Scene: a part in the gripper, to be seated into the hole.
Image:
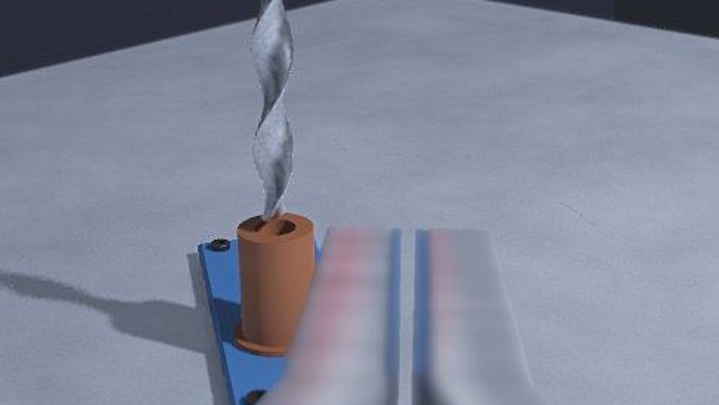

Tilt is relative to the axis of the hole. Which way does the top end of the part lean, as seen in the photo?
Right

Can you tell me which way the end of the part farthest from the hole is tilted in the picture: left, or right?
Right

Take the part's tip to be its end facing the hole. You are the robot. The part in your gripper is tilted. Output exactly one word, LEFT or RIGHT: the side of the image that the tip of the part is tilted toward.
LEFT
